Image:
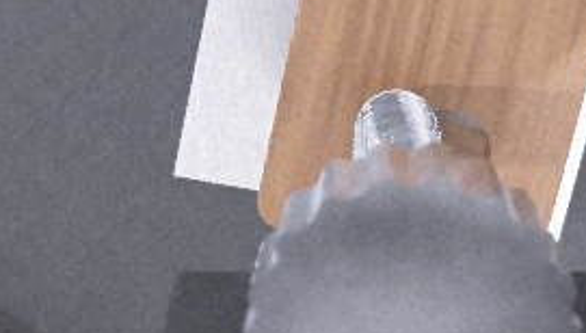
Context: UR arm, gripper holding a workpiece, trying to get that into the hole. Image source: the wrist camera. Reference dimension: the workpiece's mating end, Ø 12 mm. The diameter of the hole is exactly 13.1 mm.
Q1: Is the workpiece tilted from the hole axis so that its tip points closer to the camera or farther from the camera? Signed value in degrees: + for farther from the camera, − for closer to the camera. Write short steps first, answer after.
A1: If it were straight, the workpiece would be seen about 24° from end-on
It's seen about 15° from end-on
Its tail end leans 24 - 15 = 9° closer to the camera, so its tip points farther from the camera
Answer: 9

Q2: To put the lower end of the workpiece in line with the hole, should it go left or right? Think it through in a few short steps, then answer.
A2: Tip at (396, 129), hole at (446, 151)
Gap along the axis ≈ 4.4 mm
Pushed straight in, it lands at (395, 116)
Its miss has a component of 45.0 px left
Scale that way ≈ 6.89 px/mm
Offset = 45.0 / 6.89 = 6.5 mm
Answer: Right

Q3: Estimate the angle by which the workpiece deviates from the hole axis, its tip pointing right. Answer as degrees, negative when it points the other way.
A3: 0

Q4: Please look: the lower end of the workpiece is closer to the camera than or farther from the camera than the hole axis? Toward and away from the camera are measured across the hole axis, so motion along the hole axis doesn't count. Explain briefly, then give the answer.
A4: Tip at (396, 129), hole at (446, 151)
Gap along the axis ≈ 4.4 mm
Pushed straight in, it lands at (395, 116)
Its miss has a component of 43.0 px closer to the camera
Scale that way ≈ 6.38 px/mm
Offset = 43.0 / 6.38 = 6.7 mm
Answer: Closer

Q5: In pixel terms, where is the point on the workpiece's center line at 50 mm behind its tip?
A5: (407, 266)

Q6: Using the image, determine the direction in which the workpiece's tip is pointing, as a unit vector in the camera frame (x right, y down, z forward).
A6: [-0.03, -0.07, 1.00]

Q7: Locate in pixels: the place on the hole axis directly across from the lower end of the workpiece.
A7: (449, 165)

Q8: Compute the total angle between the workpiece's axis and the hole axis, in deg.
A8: 9°
